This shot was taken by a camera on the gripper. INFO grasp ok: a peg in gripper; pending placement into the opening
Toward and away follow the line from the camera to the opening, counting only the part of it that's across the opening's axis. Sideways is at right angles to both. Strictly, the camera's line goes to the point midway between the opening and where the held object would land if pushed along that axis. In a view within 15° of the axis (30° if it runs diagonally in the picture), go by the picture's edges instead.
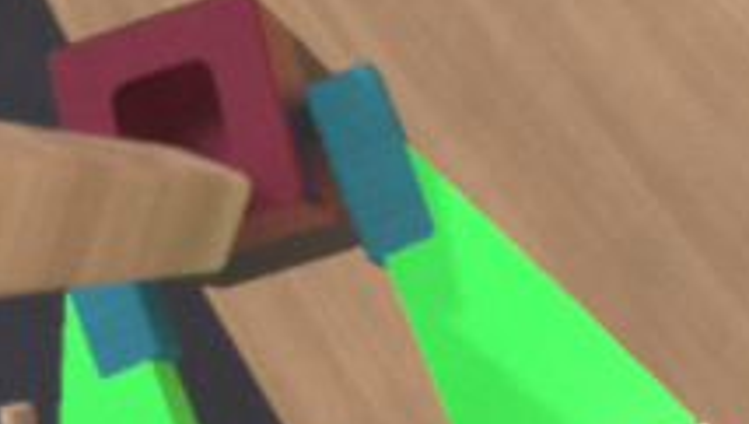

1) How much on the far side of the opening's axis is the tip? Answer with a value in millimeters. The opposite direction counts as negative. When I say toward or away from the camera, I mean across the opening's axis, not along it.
-6.4
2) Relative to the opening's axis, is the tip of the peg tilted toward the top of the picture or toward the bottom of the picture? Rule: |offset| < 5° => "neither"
up
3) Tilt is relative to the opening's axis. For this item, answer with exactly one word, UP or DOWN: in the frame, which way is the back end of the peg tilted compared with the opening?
DOWN
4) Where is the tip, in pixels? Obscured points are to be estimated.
(191, 209)
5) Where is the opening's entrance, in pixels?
(169, 123)
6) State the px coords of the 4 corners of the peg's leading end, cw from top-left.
(164, 144), (254, 179), (220, 276), (131, 239)
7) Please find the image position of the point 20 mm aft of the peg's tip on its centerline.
(112, 208)
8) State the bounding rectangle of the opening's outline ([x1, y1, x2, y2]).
[107, 53, 235, 194]
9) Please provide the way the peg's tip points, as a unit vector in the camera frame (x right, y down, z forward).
[0.00, 0.03, 1.00]
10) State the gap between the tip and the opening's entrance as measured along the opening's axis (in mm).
1.4
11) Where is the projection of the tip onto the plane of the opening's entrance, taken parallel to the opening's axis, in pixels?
(196, 211)
